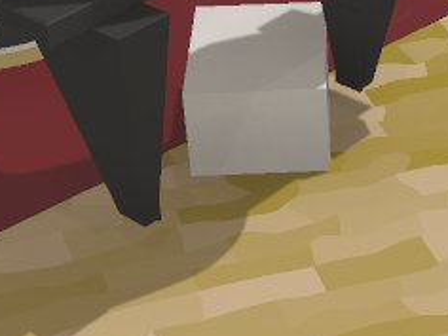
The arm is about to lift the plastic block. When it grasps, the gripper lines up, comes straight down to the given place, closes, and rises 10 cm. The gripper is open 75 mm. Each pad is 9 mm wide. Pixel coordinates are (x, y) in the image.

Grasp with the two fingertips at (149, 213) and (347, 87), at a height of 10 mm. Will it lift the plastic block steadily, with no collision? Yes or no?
No
